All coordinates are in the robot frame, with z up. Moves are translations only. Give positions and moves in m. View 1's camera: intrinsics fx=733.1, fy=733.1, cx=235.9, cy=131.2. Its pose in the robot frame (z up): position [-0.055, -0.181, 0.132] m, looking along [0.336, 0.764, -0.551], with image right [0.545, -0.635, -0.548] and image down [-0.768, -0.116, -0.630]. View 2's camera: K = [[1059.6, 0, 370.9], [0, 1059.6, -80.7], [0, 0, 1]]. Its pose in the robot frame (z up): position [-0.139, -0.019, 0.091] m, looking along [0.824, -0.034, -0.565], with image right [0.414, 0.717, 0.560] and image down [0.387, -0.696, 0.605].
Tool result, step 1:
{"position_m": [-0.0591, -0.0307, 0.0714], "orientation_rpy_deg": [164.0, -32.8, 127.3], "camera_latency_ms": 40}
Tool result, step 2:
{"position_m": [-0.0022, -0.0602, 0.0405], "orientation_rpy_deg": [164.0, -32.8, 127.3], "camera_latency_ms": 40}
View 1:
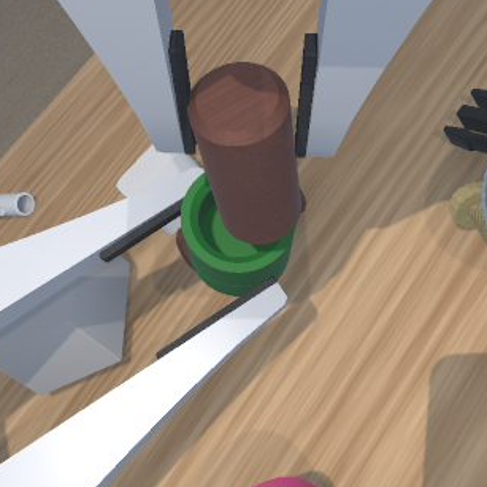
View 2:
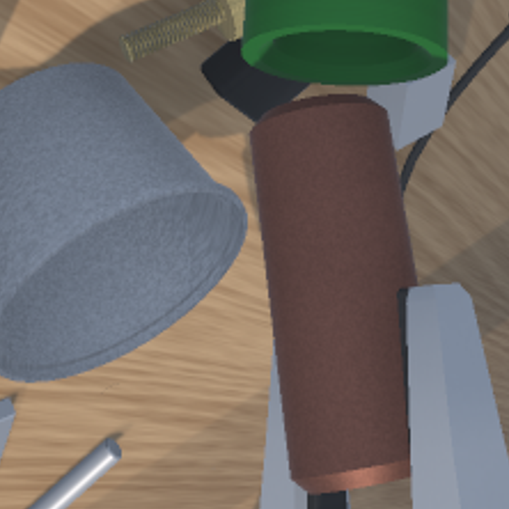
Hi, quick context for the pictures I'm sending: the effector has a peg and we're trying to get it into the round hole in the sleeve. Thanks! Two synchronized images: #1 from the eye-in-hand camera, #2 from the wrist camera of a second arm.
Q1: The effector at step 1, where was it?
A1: [-0.0591, -0.0307, 0.0714]
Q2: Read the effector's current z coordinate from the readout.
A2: 0.0405 m
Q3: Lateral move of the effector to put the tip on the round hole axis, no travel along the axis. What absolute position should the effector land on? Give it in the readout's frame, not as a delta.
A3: [-0.0044, -0.0561, 0.0439]
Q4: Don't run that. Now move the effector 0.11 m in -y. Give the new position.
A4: [-0.0022, -0.1702, 0.0405]
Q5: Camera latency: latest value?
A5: 40 ms
